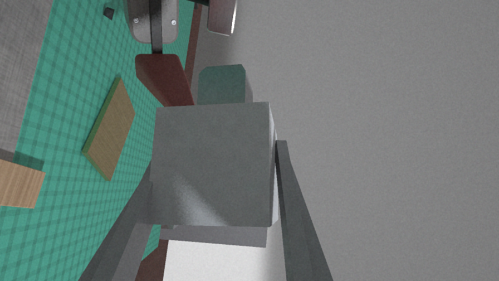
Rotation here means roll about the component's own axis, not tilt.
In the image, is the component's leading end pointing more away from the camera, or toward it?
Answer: away

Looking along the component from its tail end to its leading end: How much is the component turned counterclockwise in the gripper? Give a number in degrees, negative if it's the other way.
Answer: 9
